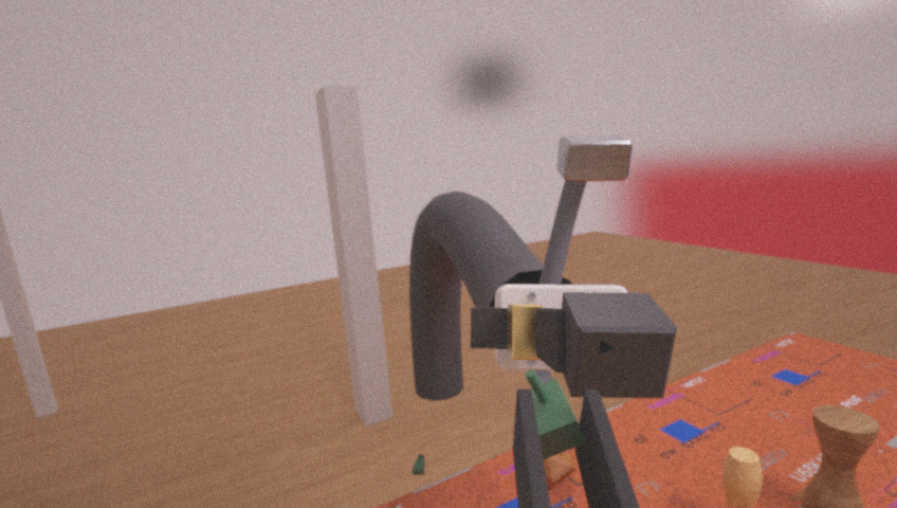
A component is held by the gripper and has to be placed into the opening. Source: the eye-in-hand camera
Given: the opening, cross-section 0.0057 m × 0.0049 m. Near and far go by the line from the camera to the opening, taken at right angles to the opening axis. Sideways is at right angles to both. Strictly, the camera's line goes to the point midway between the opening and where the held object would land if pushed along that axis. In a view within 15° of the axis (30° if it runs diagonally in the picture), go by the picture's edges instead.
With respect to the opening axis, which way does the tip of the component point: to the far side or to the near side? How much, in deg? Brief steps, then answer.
Tip at (540, 372)
20 mm back along its center line: (551, 415)
If it were straight, that would be at (551, 415)
The difference has a component of 0.0 px to the far side
At about 3.07 px/mm, that's 0.0 / 3.07 = 0.0 mm
Its back end leans asin(0.0 / 20) = 0° that way
Answer: 0°
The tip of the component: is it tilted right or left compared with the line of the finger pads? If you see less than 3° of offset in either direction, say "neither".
neither
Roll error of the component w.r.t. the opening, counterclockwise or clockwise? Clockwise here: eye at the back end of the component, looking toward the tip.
Counterclockwise
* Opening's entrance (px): (604, 348)
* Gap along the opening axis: 9.6 mm
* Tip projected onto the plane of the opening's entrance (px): (536, 355)
